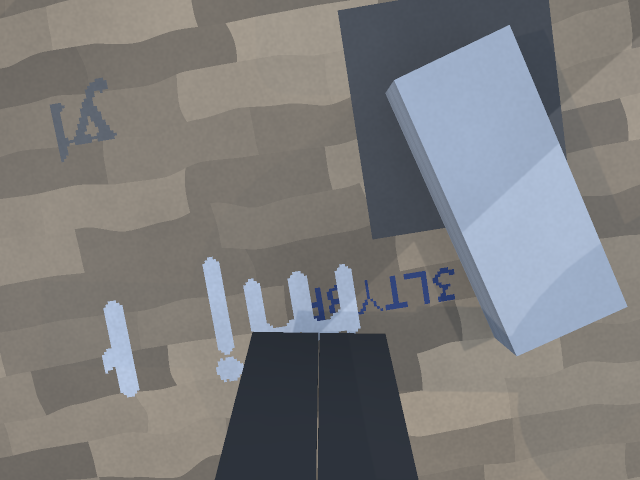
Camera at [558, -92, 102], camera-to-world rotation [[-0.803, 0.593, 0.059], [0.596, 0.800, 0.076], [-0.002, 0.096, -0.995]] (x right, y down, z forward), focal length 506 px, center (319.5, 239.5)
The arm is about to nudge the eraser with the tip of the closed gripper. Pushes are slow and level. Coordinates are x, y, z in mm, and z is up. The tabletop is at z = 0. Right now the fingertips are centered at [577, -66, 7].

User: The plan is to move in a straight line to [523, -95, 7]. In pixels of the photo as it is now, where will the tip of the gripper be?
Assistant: [464, 63]

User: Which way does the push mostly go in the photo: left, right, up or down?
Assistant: up

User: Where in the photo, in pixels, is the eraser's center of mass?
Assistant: [501, 195]

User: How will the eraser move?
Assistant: It slides, and turns clockwise by about 35° (seen from above).

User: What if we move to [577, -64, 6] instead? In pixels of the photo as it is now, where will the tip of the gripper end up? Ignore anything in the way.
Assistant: [326, 364]
